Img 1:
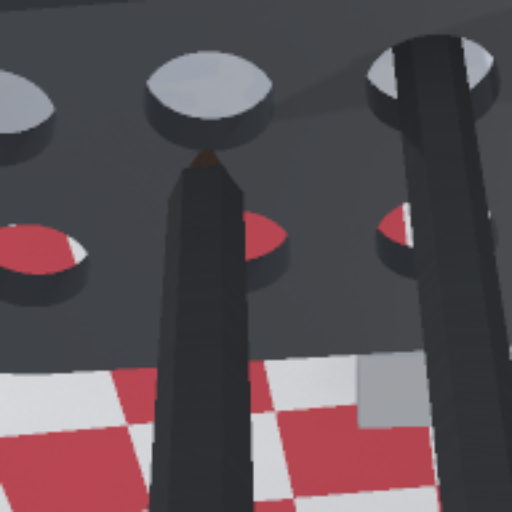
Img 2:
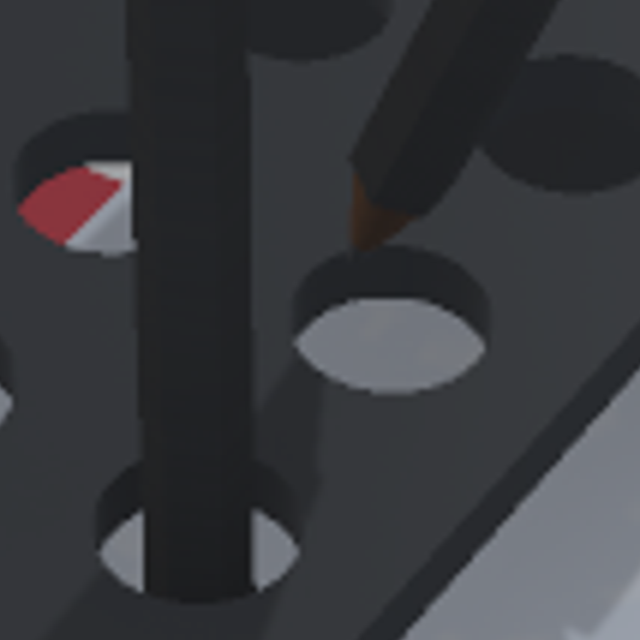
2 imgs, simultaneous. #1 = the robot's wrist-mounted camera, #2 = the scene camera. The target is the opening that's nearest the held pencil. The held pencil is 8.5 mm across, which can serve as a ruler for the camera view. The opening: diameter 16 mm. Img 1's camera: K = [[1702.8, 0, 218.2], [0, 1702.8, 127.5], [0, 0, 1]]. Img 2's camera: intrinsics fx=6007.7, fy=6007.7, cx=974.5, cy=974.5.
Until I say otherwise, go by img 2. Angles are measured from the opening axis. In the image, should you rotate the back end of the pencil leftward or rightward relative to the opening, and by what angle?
Leftward, 16°
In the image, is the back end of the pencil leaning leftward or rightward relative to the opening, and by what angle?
Rightward, 16°
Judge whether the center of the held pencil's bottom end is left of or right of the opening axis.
left
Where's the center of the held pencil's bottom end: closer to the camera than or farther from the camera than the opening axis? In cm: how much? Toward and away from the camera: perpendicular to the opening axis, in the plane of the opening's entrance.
farther, 0.28 cm
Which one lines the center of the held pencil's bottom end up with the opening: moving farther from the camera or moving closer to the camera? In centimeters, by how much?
closer, 0.28 cm
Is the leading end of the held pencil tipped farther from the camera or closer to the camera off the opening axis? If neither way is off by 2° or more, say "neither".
farther
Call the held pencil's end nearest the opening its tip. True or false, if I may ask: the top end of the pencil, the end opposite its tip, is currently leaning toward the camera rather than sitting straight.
True
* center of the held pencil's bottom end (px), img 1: (206, 148)
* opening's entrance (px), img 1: (209, 103)
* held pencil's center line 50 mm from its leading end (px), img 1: (203, 363)
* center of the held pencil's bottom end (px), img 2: (352, 259)
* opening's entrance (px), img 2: (391, 317)
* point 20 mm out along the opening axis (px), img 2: (393, 132)
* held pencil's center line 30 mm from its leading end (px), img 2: (464, 57)
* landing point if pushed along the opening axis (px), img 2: (352, 290)
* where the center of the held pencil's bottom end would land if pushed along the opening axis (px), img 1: (206, 128)
